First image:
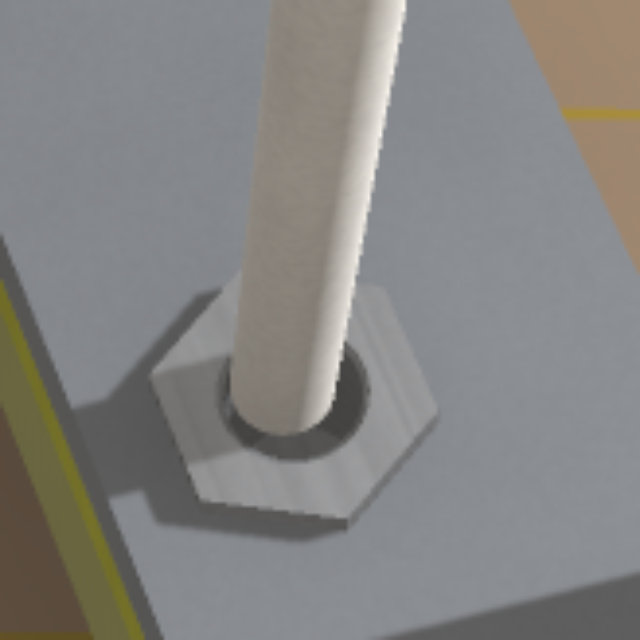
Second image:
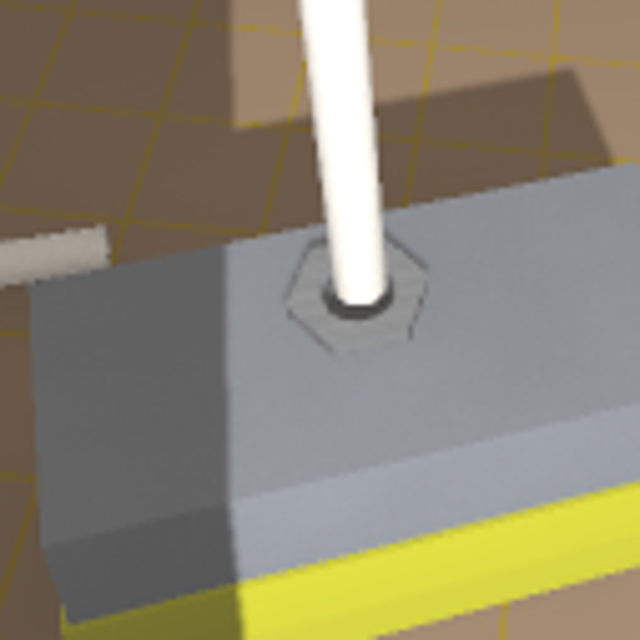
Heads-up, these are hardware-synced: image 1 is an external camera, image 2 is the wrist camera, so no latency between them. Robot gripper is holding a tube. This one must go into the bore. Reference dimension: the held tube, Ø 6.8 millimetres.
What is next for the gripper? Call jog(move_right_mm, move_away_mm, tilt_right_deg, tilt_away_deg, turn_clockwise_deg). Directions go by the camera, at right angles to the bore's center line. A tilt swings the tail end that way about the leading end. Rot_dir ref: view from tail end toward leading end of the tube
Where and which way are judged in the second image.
jog(-0.4, -0.6, 1, 5, 0)

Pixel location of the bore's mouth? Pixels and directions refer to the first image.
(292, 392)

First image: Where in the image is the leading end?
(282, 386)

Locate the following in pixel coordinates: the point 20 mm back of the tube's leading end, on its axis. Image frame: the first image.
(303, 241)

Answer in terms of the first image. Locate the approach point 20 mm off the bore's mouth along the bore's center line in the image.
(283, 248)

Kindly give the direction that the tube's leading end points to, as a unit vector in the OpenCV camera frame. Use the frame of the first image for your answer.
[-0.03, 0.31, 0.95]

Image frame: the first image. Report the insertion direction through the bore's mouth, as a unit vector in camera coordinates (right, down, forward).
[0.07, 0.31, 0.95]

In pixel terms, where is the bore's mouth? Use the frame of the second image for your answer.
(358, 289)

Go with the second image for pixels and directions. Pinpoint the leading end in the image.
(360, 283)

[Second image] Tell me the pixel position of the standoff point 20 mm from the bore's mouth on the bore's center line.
(351, 186)

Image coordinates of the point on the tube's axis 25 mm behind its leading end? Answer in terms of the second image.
(348, 166)

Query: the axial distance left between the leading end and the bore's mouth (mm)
0 mm

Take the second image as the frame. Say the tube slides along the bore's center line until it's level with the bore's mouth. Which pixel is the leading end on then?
(360, 285)

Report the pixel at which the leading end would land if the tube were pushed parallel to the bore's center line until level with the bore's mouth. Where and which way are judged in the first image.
(282, 389)
